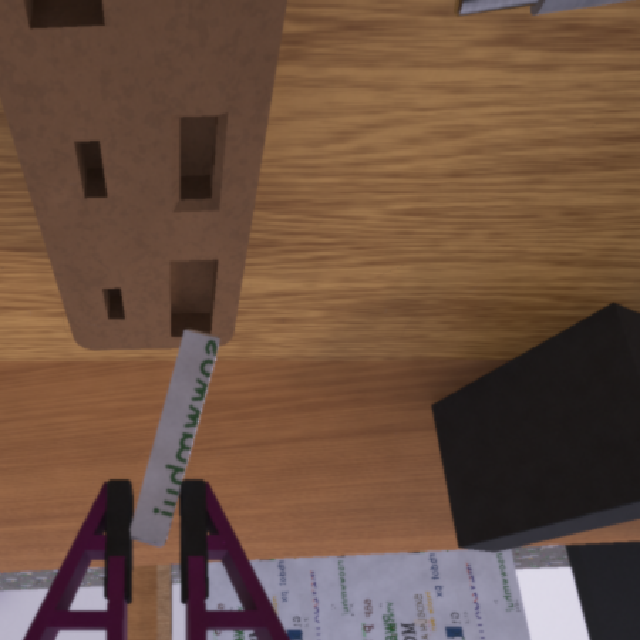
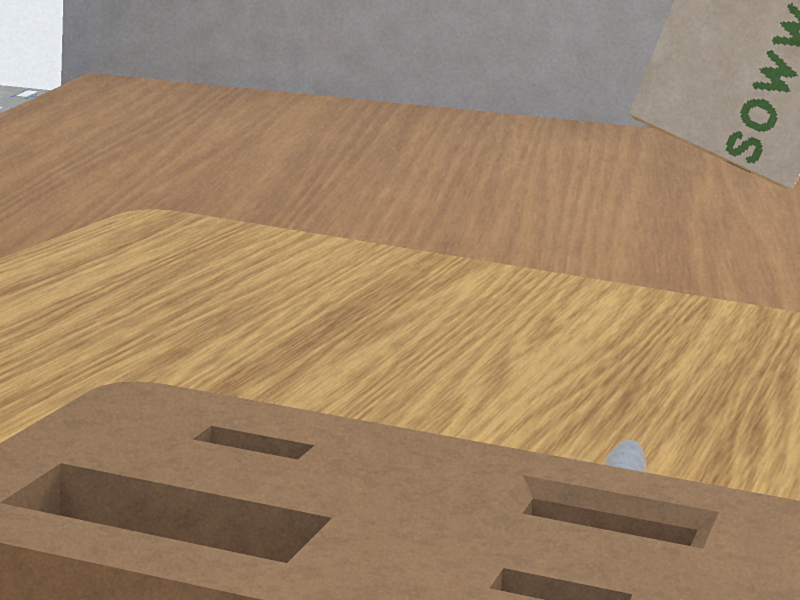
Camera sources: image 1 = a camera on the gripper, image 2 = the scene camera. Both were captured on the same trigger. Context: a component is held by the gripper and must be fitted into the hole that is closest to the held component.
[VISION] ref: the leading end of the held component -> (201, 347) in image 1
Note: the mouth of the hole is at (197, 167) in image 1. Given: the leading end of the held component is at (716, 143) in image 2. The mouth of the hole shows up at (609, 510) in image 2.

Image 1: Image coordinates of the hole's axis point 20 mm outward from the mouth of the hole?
(199, 232)
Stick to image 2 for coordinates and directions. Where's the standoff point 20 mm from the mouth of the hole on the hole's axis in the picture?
(628, 350)
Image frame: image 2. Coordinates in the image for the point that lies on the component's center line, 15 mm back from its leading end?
(767, 26)
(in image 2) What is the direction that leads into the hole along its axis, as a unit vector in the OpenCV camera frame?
[-0.08, 0.96, 0.27]
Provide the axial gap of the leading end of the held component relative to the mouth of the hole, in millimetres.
45.4 mm
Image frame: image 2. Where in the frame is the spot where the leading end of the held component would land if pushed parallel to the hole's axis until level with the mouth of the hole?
(667, 521)
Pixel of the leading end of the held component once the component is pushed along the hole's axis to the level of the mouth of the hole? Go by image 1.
(196, 193)
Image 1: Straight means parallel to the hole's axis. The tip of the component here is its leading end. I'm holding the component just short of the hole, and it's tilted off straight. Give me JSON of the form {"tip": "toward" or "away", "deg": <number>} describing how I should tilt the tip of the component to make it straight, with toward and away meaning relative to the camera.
{"tip": "away", "deg": 17}
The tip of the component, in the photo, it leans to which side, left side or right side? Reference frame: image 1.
right
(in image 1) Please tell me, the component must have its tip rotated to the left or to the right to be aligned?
To the left.
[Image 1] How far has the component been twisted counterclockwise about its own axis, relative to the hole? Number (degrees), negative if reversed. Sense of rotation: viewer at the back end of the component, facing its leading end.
-2
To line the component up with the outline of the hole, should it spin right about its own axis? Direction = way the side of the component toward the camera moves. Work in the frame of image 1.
no
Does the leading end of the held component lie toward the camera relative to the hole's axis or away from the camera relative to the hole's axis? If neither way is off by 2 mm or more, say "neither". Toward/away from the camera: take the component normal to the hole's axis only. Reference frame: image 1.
away
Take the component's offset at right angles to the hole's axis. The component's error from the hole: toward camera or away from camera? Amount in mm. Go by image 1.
Away from camera, 7.1 mm.
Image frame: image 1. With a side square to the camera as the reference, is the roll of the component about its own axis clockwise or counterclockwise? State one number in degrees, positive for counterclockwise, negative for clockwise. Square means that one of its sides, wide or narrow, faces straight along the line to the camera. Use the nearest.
3
